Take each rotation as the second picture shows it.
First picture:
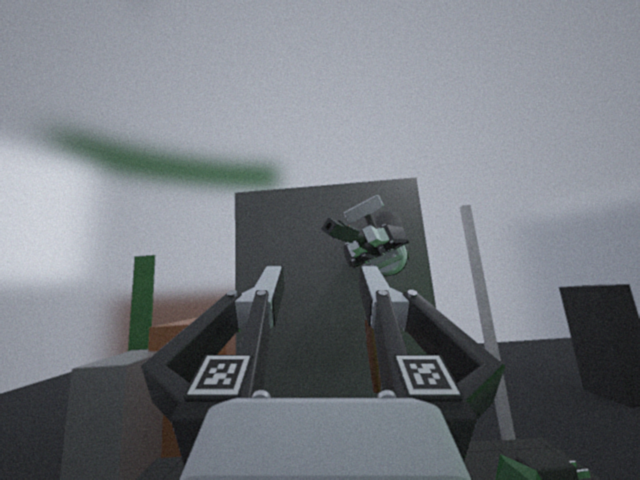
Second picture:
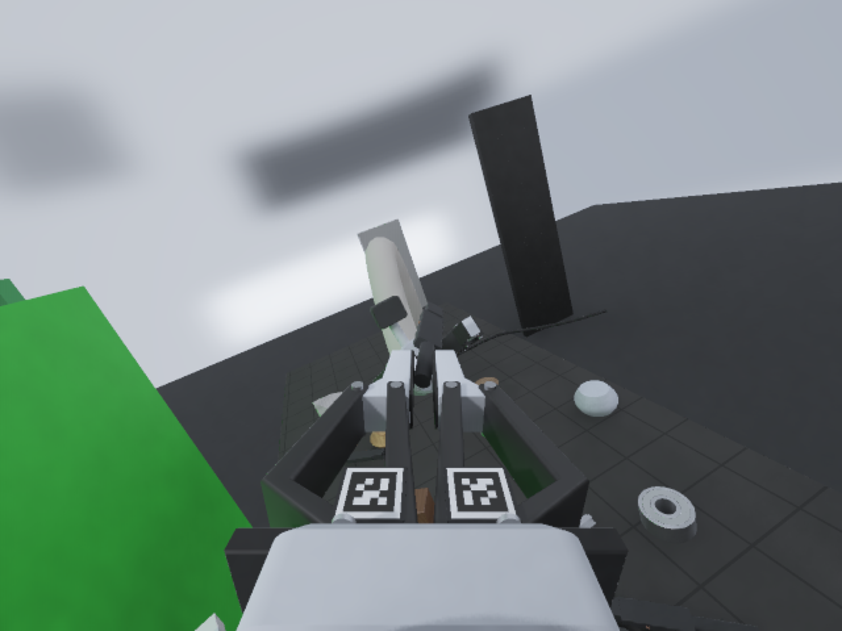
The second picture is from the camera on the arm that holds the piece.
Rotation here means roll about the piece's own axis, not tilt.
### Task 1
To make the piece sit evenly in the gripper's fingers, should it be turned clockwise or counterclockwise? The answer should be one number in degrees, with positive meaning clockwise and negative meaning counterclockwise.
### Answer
-28
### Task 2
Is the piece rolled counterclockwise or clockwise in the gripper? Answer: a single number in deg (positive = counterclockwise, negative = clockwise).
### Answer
-28
